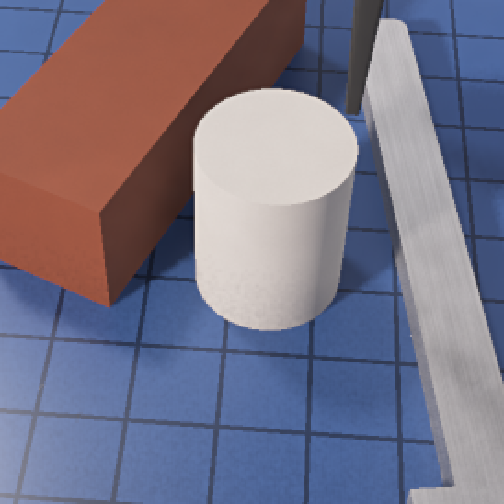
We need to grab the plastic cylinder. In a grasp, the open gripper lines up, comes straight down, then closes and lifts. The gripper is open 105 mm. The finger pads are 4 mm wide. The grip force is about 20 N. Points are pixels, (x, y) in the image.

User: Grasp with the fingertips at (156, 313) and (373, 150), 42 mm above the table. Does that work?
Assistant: Yes.
